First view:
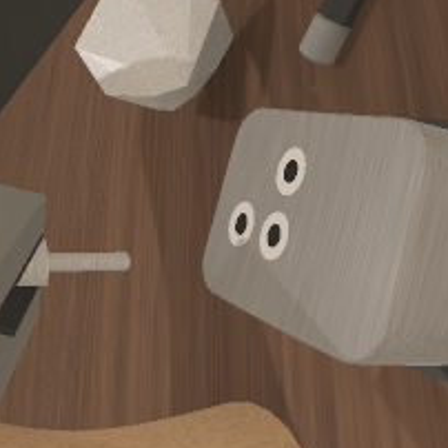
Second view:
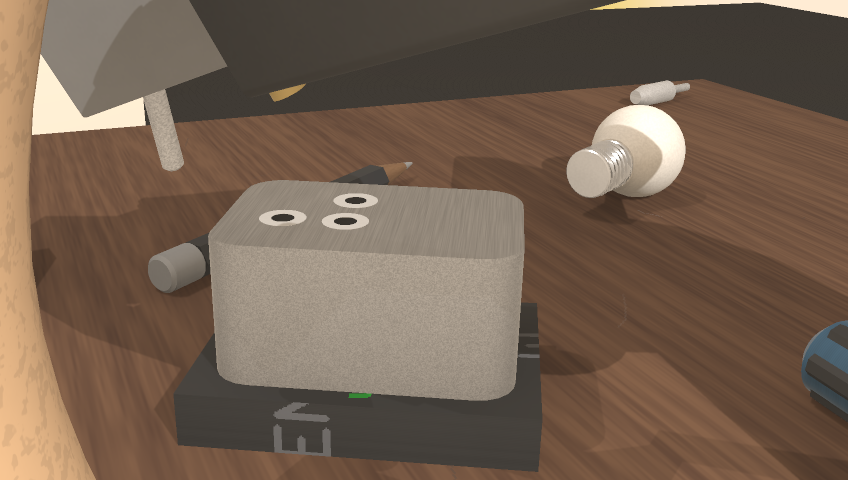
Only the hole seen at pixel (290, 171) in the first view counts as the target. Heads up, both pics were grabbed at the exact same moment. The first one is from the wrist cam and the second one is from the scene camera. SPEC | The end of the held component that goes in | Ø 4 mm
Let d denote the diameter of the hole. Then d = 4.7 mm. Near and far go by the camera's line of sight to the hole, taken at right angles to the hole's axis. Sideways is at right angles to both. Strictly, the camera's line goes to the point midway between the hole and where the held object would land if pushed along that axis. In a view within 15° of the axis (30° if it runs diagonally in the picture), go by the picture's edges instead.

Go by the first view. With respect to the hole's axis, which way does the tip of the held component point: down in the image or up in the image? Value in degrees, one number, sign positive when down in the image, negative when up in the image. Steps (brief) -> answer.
Tip at x=128, y=260
20 mm back along its center line: x=34, y=261
If it were straight, that would be at x=39, y=239
The difference has a component of 23.8 px down in the image
At about 4.64 px/mm, that's 23.8 / 4.64 = 5.1 mm
Its back end leans asin(5.1 / 20) = 15° that way, so its tip points up in the image
=> -15
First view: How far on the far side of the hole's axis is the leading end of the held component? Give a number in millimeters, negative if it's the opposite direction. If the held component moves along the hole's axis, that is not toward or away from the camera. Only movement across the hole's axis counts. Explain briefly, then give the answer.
The first view: tip at x=128, y=260, hole at x=290, y=171
The second view: tip at x=173, y=167, hole at x=355, y=200
Let g be the gap along the axis, d the offset away from the first view's camera, and s the offset downward in the first view
s ≈ 25.2 mm
In the first view it looks 27.7 mm out along the axis: 0.84 g + 0.53 d - 0.05 s = 27.7
In the second view it looks -33.3 mm across the axis (right is positive): -1.0 d - 0.08 s = -33.3
Solving: g = 14.7 mm, d = 31.3 mm
=> 31.3
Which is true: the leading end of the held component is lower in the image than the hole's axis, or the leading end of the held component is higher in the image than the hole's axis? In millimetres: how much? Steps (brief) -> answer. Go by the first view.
Tip at x=128, y=260, hole at x=290, y=171
Gap along the axis ≈ 14.5 mm
Pushed straight in, it lands at x=189, y=273
Its miss has a component of 119.6 px down in the image
Scale that way ≈ 4.74 px/mm
Offset = 119.6 / 4.74 = 25.2 mm
=> lower, 25.2 mm
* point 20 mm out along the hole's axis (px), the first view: x=197, y=147
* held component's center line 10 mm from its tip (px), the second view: x=161, y=119
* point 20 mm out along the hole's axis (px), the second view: x=355, y=109
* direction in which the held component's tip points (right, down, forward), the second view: [0.07, 0.80, 0.59]
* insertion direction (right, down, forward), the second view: [-0.02, 0.93, 0.37]
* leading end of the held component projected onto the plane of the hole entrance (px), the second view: x=179, y=240
